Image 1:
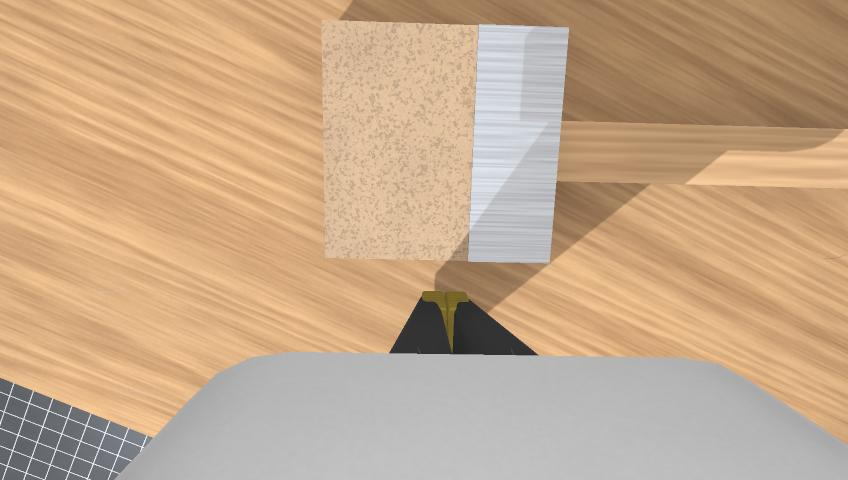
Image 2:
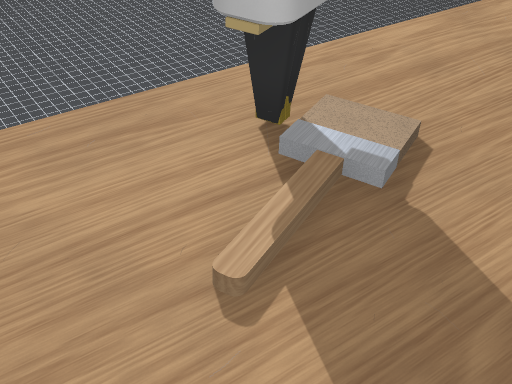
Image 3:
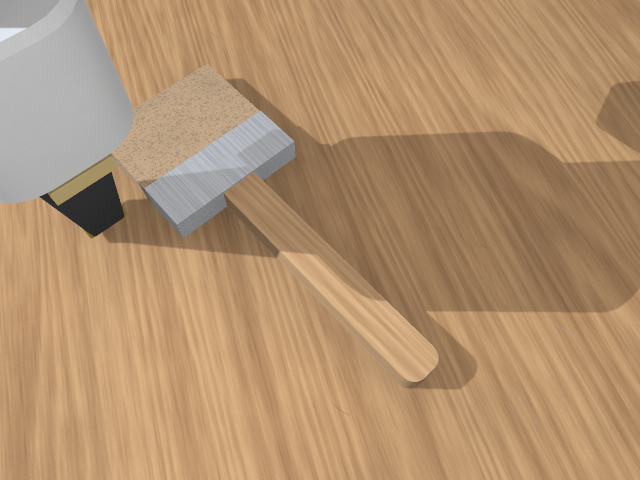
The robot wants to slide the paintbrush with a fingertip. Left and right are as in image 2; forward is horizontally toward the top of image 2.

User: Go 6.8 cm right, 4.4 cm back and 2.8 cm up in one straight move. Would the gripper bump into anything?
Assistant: Yes.
